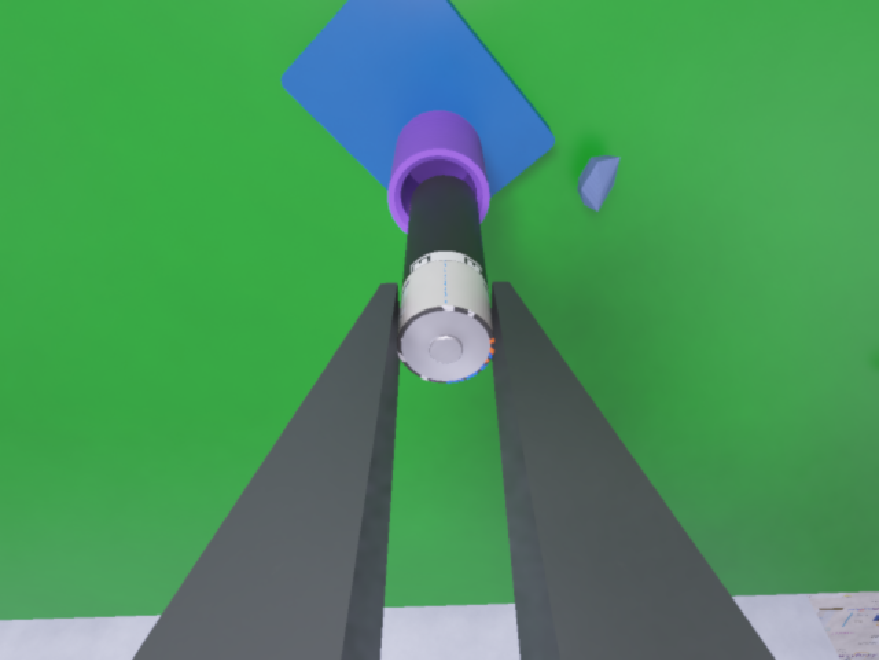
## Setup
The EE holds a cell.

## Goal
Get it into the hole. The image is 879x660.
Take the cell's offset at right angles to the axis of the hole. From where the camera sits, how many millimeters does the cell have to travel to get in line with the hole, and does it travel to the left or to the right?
1.6 mm, to the left
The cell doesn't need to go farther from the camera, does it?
No, it doesn't.
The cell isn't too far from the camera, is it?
Yes, it is.
